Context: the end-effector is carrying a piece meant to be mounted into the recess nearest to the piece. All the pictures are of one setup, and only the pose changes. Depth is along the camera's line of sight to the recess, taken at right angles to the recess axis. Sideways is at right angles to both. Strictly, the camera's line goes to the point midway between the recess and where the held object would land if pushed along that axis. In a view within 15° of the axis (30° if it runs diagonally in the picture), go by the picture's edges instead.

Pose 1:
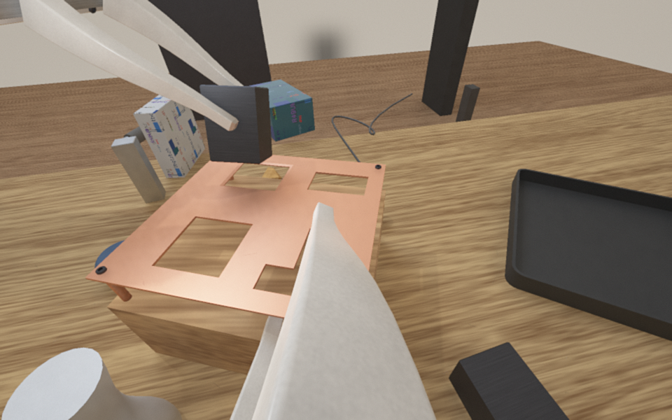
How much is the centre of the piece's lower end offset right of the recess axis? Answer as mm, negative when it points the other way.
-7.6
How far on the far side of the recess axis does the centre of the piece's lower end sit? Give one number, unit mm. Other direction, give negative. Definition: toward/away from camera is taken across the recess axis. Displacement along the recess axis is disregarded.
+4.5
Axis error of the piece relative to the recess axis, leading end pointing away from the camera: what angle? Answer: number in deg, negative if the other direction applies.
-16
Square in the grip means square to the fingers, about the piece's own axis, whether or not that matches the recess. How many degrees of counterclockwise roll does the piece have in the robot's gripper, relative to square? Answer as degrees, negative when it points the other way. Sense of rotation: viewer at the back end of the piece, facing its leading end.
+7
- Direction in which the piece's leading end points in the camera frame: [-0.03, 0.92, 0.38]

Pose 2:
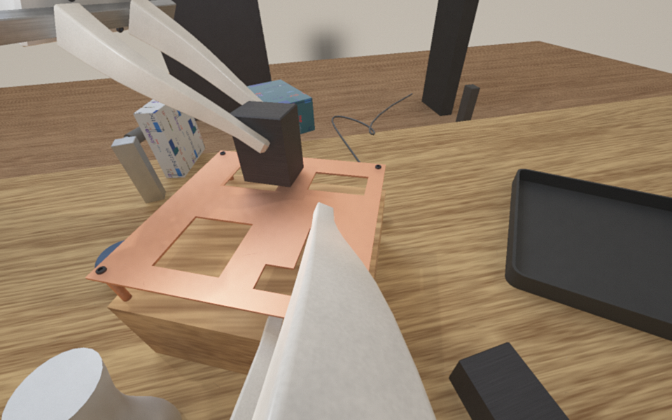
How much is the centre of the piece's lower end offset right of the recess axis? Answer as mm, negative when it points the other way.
+12.8
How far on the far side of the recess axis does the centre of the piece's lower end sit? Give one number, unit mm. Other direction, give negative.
-8.6
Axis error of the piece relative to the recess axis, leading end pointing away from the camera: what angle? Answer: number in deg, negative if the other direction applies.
-2
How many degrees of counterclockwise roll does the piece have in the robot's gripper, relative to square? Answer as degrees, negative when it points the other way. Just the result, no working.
-2
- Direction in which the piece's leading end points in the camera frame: [0.02, 0.78, 0.63]

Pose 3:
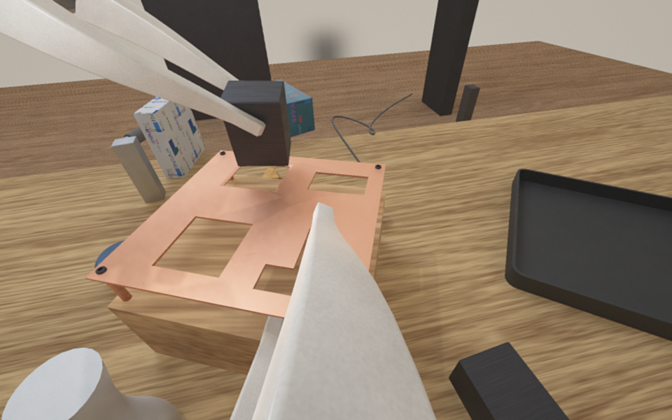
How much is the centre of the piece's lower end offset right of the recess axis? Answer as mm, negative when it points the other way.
+9.4
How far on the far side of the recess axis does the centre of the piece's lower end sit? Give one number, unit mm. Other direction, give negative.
+2.6
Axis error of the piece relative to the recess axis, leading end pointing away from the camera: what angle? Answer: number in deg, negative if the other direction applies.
+10
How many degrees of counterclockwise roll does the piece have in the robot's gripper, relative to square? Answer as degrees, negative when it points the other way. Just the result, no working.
0
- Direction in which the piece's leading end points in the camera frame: [-0.03, 0.64, 0.77]

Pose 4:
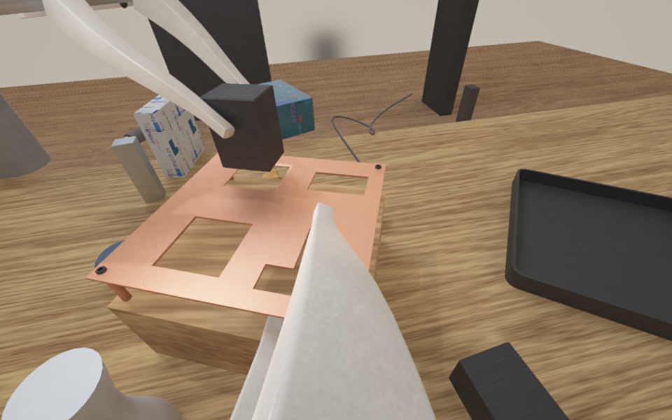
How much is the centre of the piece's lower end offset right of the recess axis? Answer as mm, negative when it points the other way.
+0.5
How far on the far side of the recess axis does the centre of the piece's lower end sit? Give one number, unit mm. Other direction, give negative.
-1.4
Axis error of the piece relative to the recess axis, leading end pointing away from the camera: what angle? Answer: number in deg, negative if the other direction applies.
0
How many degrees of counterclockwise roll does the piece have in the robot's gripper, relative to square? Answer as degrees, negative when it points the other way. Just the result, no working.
+14
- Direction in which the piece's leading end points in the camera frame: [0.03, 0.76, 0.65]

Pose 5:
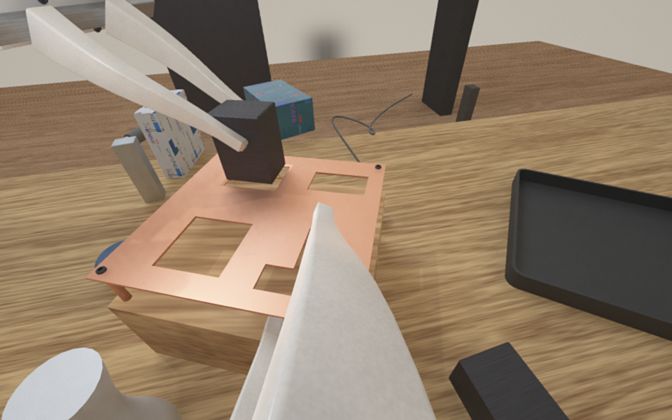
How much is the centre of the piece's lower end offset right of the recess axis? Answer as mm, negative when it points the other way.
0.0
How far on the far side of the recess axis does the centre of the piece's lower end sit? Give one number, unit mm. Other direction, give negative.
0.0
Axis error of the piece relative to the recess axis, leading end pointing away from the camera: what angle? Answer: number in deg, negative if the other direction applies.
0
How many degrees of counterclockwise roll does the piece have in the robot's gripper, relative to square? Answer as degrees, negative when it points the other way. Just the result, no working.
0
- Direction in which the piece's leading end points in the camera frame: [0.03, 0.76, 0.65]

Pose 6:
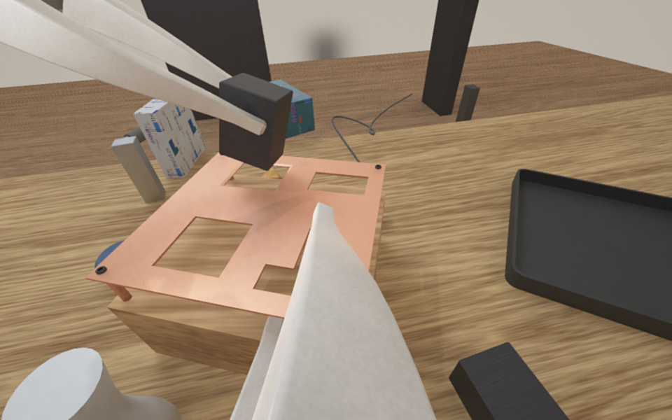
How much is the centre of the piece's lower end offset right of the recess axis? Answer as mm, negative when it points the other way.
-0.1
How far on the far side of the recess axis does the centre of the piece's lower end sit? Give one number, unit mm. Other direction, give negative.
+0.2
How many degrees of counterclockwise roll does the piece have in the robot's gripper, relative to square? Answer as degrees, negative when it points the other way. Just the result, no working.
-21
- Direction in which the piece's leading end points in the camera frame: [-0.26, 0.74, 0.62]

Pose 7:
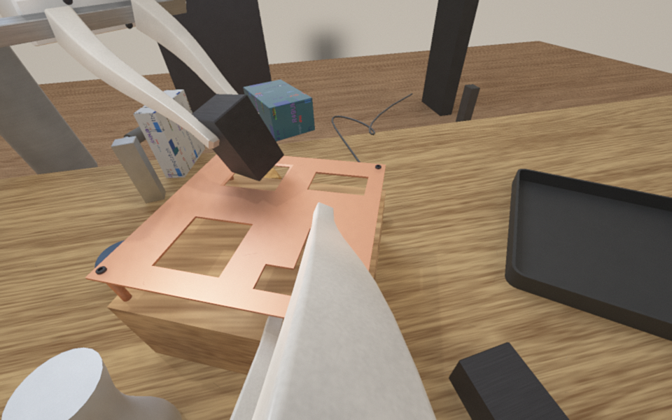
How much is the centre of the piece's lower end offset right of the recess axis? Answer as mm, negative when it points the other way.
+1.8
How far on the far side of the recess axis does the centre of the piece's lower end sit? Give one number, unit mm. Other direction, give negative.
+0.5
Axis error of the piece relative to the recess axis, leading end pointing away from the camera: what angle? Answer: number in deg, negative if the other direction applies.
+1
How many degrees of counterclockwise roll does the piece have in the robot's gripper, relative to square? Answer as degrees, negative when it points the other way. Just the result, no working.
-7
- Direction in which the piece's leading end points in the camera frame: [0.34, 0.62, 0.70]
